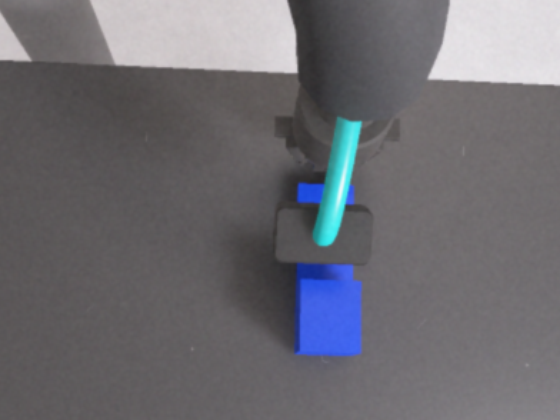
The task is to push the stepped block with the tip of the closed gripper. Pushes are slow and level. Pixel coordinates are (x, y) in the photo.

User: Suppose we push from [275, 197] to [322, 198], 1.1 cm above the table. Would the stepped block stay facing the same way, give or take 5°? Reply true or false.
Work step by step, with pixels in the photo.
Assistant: In the photo, it goes mostly right.
The center of mass is at [325, 294].
The push's line passes above the center of mass.
Pushing right, above the center of mass, turns it clockwise.
Answer: false
